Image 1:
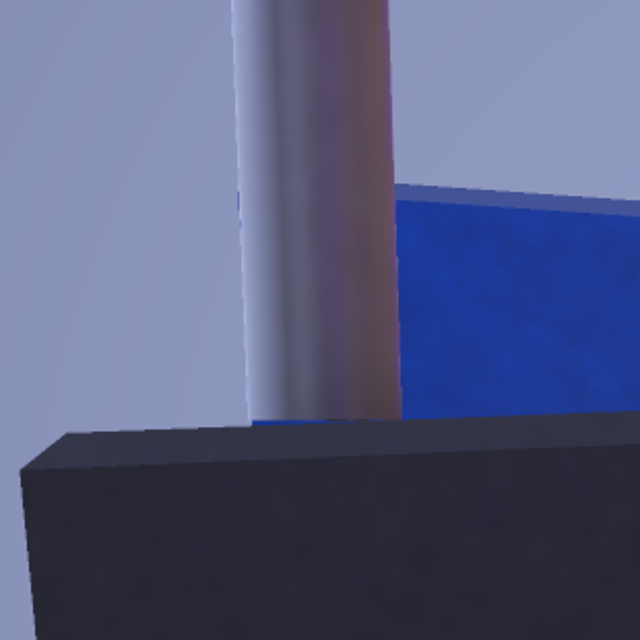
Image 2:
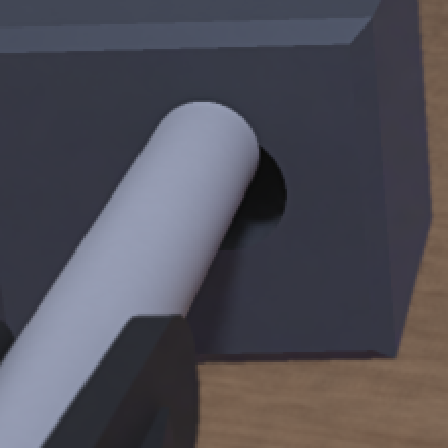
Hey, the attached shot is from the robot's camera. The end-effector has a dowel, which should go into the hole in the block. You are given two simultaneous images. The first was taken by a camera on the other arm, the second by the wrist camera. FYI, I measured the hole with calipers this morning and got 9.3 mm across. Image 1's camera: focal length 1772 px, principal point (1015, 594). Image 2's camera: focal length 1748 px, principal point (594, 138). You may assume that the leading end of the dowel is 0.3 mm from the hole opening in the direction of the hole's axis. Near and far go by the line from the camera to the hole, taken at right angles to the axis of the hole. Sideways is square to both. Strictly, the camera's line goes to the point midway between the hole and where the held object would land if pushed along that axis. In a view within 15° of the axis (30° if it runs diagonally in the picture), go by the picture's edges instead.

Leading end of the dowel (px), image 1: (326, 420)
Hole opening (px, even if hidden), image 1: (394, 423)
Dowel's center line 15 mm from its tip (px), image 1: (315, 132)
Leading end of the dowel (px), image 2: (206, 150)
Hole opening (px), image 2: (223, 191)
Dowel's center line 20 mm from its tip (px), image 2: (139, 268)
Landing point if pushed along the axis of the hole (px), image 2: (207, 149)
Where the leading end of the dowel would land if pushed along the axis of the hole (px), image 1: (326, 425)
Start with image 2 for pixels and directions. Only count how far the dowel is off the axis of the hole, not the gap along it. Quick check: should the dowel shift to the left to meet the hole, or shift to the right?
It should shift to the right.
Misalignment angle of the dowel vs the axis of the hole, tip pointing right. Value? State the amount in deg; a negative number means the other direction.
0
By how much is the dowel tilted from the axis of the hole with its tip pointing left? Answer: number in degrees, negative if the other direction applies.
0
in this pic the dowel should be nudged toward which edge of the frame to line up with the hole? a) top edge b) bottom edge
b
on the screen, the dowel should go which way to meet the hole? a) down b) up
a
